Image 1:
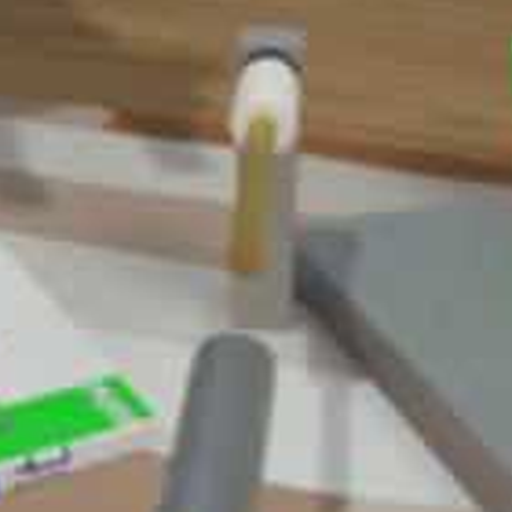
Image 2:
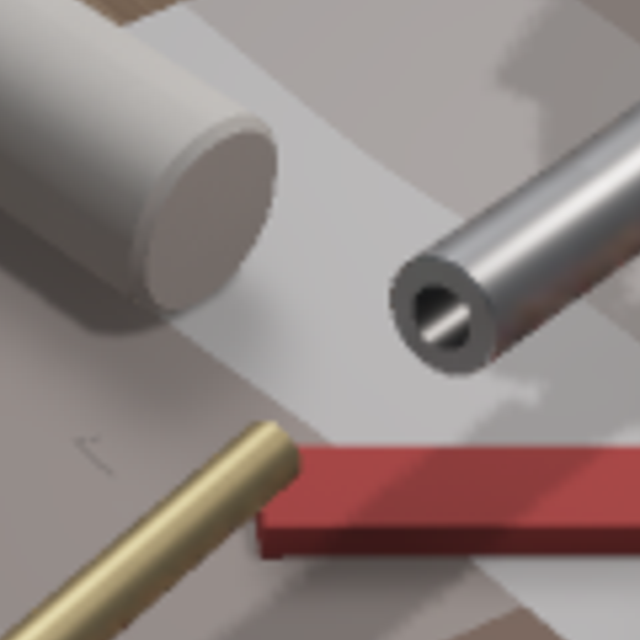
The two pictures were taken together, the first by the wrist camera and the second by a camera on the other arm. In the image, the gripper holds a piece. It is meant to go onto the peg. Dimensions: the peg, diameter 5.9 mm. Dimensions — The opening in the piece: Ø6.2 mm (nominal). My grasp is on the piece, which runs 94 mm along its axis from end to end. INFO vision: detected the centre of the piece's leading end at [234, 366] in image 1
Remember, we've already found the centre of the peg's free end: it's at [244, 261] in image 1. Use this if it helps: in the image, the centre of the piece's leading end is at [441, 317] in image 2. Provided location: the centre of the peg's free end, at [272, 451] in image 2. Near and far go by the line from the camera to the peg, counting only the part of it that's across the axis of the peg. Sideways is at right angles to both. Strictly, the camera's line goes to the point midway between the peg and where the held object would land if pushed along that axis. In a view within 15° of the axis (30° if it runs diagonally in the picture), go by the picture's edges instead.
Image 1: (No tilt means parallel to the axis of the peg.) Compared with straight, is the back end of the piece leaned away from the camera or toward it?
Away from the camera
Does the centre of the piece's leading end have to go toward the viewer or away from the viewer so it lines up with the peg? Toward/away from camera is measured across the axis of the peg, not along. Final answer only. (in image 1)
Toward
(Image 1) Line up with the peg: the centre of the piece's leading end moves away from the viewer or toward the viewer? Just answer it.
Toward
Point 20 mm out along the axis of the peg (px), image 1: [235, 327]
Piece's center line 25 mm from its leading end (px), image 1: [210, 494]
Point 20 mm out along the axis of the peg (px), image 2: [409, 333]
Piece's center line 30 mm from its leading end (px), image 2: [625, 188]
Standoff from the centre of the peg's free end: 26.1 mm
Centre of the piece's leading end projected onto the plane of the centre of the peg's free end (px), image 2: [265, 470]
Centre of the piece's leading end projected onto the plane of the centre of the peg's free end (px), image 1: [246, 275]
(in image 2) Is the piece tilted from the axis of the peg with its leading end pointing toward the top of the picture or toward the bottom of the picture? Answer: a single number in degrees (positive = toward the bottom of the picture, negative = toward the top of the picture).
-4
